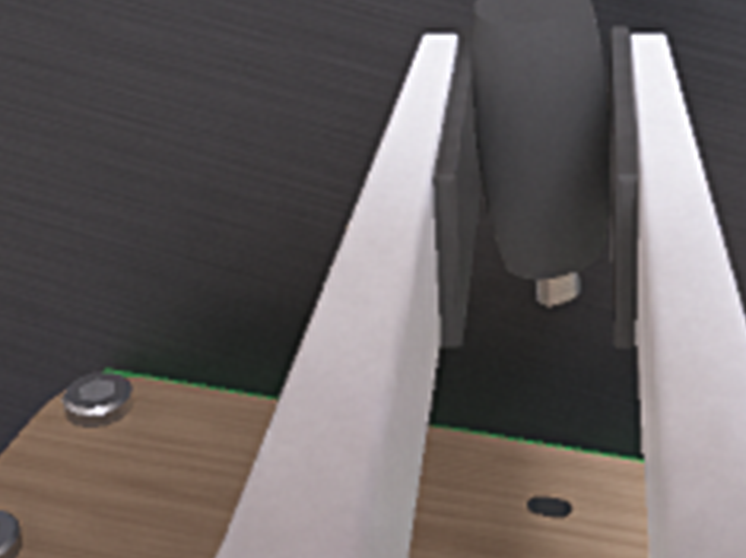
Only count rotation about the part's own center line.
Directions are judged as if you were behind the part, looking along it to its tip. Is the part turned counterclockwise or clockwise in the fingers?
counterclockwise

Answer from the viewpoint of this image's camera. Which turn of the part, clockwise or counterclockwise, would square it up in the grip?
clockwise

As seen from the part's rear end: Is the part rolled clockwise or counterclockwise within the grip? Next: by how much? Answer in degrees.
counterclockwise, 23°

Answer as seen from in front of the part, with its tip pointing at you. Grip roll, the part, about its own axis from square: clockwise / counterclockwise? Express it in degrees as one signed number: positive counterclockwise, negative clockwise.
-23
